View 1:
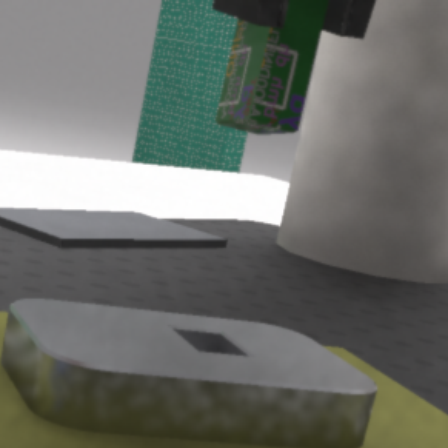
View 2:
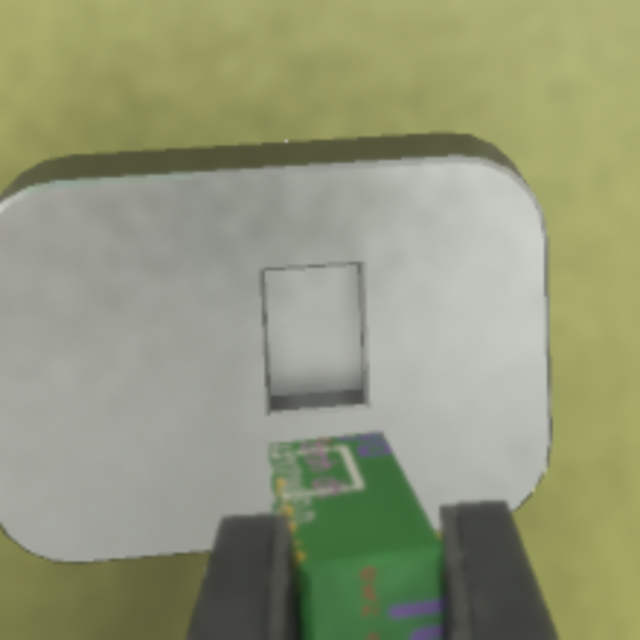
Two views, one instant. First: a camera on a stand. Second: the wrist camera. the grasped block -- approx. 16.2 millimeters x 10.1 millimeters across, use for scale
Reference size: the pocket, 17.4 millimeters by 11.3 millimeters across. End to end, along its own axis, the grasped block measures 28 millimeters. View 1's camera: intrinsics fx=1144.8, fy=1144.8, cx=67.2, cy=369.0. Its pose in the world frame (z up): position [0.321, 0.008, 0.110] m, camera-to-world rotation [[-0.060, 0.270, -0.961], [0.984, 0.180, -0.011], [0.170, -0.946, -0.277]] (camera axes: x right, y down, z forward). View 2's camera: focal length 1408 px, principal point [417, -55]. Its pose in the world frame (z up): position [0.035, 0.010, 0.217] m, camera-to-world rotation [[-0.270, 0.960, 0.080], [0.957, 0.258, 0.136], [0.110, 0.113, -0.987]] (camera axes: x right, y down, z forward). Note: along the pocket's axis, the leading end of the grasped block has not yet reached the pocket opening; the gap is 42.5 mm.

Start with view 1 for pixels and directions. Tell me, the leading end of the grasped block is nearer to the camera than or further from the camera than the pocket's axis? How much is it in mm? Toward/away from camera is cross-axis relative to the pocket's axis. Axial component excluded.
0.2 mm nearer

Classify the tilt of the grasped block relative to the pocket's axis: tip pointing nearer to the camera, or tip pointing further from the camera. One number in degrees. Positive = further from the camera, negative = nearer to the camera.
-10

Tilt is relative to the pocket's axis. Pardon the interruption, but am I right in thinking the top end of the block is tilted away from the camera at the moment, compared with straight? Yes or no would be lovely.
Yes
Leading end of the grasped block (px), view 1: [254, 128]
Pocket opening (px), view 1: [211, 340]
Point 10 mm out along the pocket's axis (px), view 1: [221, 292]
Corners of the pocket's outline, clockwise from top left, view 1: [170, 325], [221, 331], [253, 356], [200, 350]
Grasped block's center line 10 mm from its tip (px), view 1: [266, 76]
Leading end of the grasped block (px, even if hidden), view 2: [329, 527]
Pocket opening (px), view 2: [315, 340]
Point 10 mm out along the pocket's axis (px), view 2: [319, 374]
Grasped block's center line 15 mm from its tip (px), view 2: [353, 597]
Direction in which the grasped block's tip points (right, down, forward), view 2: [-0.18, 0.04, 0.98]
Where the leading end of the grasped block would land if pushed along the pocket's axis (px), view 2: [312, 340]
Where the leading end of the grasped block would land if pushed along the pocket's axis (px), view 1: [209, 340]

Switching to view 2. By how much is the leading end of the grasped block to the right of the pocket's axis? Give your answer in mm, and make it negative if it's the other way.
-0.4

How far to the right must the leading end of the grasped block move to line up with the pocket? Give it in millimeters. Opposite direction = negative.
0.4

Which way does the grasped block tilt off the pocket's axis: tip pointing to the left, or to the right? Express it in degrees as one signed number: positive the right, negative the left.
-5

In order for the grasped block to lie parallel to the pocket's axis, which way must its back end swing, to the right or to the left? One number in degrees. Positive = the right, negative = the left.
-5
